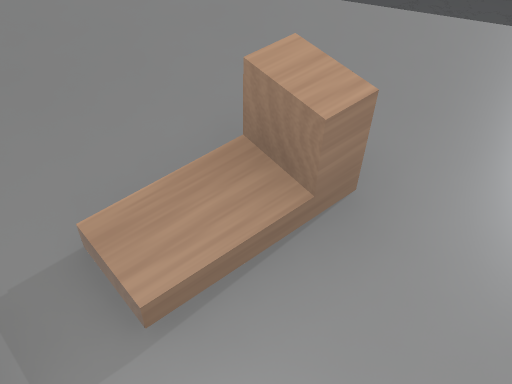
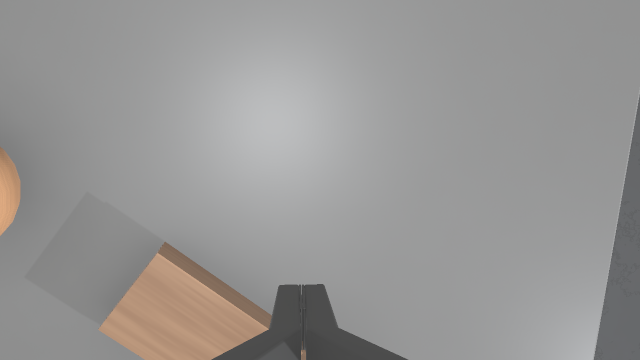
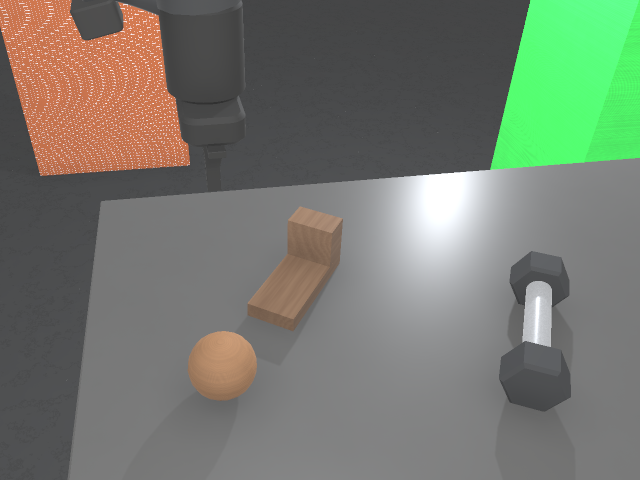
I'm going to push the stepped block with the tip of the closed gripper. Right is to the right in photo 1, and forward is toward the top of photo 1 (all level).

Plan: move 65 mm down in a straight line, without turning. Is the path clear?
Yes.
